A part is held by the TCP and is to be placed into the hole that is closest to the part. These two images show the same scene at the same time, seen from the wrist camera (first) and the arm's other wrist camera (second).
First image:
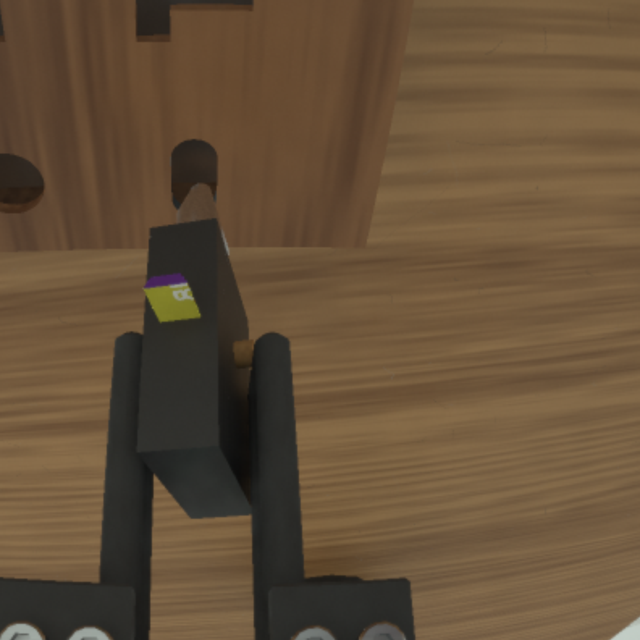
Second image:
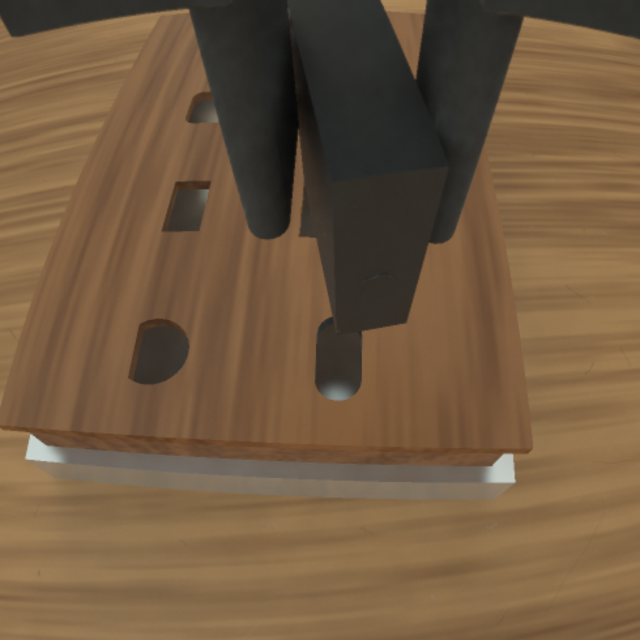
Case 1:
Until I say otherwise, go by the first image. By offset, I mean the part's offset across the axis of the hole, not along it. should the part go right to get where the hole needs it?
no

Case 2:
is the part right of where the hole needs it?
yes

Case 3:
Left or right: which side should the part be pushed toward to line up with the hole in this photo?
left

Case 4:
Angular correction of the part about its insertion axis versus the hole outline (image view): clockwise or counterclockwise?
clockwise

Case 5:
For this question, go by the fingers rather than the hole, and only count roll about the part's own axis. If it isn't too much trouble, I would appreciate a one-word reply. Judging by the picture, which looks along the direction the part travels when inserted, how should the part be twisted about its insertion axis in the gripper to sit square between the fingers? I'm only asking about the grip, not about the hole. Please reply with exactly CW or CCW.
CW

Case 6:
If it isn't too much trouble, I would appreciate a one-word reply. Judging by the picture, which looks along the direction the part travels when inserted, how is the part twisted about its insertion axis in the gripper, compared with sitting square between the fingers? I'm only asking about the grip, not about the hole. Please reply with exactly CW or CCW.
CCW

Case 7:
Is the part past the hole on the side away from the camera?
No

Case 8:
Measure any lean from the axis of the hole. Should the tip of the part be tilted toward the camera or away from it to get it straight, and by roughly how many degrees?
Away from the camera, 9°
